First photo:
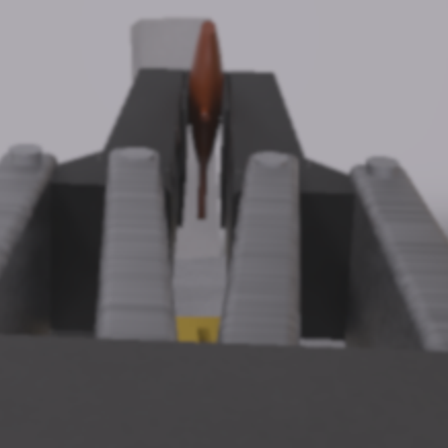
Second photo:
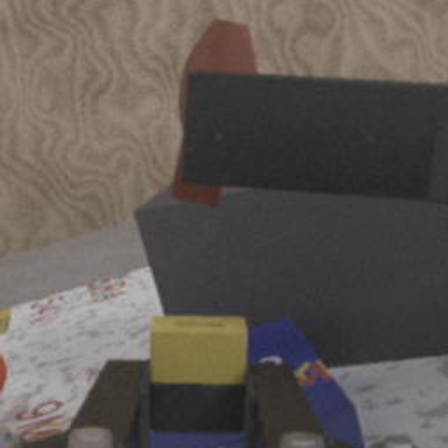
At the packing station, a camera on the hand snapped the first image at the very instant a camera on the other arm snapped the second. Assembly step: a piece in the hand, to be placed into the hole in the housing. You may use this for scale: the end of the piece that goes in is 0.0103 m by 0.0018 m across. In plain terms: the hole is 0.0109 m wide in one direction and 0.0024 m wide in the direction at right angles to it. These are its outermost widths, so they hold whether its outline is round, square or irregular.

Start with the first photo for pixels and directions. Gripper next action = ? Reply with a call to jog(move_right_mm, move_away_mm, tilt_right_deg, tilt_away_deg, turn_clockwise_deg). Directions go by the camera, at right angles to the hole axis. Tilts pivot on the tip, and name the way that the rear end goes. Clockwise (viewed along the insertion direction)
jog(1.5, -1.5, 0, 11, -5)
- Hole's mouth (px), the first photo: [204, 340]
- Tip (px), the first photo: [201, 206]
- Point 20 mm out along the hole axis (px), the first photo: [208, 245]
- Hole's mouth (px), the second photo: [198, 324]
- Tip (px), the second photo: [193, 202]
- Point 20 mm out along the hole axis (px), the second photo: [200, 235]
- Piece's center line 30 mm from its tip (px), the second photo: [224, 58]
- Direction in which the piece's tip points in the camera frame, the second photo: [-0.20, 0.94, 0.27]
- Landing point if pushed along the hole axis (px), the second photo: [191, 326]
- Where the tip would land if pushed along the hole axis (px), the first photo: [197, 336]
